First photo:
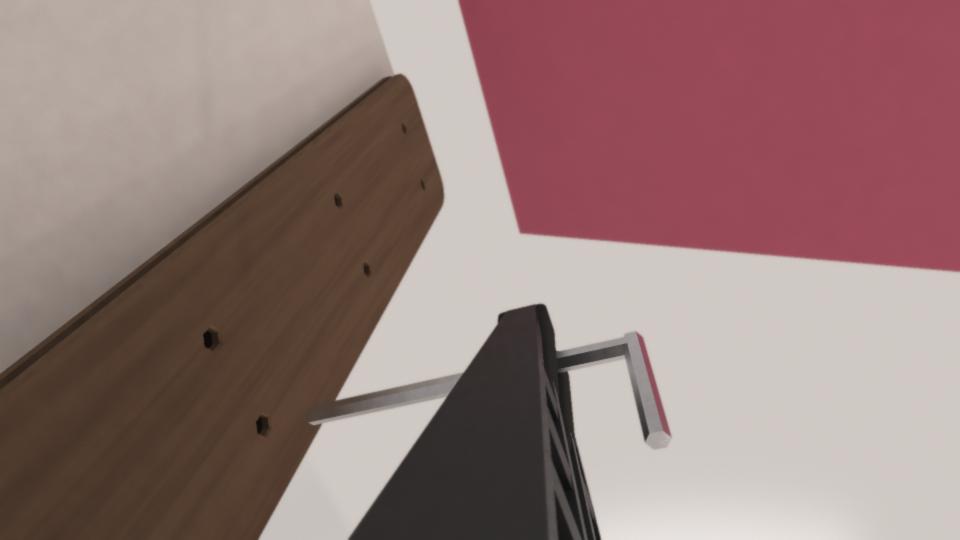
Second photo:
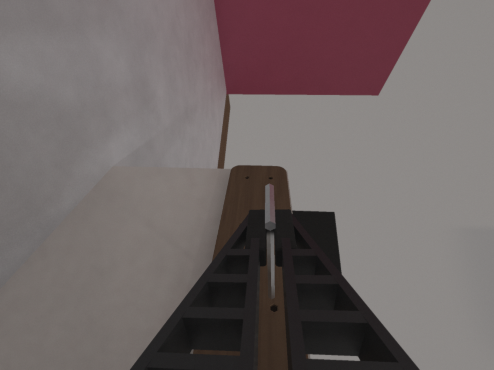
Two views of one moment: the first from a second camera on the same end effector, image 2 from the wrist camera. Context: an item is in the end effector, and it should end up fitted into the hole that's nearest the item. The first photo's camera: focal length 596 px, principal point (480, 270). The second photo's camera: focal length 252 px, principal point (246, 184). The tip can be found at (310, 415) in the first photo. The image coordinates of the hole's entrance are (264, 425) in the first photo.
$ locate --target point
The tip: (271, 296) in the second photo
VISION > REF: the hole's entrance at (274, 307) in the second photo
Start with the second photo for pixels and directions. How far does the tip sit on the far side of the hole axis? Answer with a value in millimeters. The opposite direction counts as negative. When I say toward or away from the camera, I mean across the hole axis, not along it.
-0.6
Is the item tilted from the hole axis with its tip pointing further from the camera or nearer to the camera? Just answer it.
nearer
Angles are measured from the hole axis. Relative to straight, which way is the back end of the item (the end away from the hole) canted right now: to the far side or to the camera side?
Far side
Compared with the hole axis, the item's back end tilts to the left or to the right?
left
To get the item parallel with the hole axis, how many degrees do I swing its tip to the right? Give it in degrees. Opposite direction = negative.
-4
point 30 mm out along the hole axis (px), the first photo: (426, 413)
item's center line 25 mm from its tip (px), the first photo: (453, 385)
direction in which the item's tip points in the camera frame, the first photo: [-0.95, 0.24, 0.21]
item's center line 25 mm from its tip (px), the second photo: (270, 253)
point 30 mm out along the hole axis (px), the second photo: (278, 267)
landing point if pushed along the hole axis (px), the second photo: (270, 308)
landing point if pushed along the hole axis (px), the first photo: (258, 419)
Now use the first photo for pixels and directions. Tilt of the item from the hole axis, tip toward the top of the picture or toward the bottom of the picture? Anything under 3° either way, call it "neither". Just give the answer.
down
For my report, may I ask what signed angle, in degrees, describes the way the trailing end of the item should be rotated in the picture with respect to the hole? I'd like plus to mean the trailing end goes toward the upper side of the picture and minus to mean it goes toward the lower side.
-7°
